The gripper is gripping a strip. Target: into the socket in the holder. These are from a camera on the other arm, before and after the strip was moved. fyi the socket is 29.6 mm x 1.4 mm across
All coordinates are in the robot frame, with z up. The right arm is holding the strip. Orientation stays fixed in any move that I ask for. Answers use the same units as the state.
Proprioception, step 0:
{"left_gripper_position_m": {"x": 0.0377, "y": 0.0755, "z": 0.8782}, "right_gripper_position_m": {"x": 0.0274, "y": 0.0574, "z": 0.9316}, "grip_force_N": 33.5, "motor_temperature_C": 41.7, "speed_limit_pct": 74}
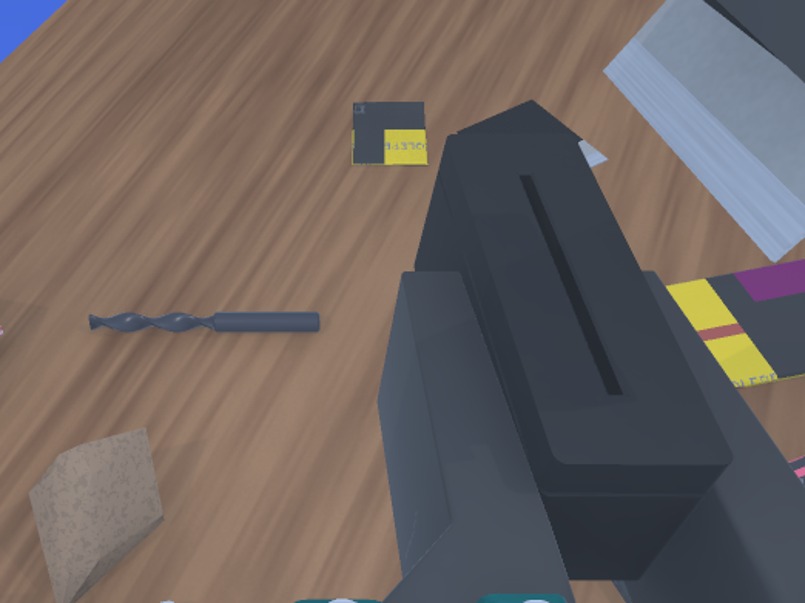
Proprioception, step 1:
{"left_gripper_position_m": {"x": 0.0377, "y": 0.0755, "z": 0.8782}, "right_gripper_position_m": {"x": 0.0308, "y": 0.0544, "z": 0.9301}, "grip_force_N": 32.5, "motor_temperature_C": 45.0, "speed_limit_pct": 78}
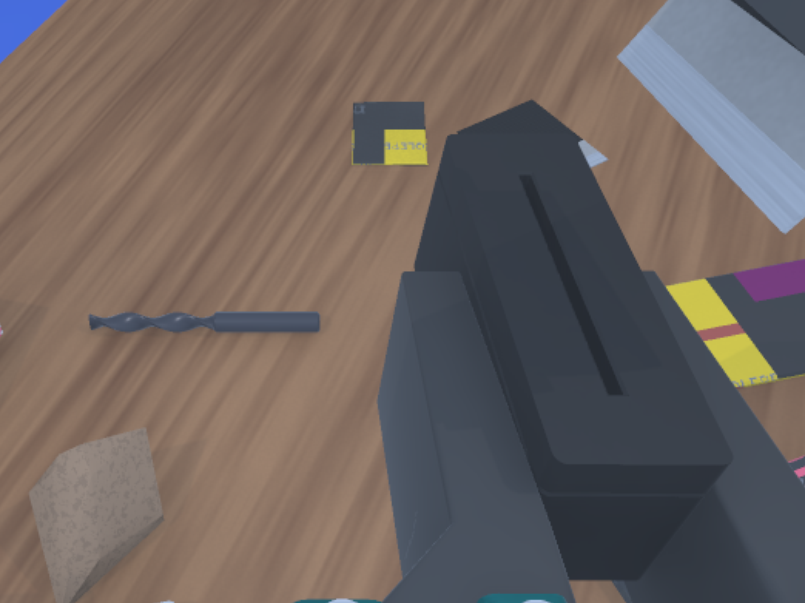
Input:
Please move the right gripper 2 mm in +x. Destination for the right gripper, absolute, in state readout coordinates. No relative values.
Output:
{"x": 0.0328, "y": 0.0544, "z": 0.9301}
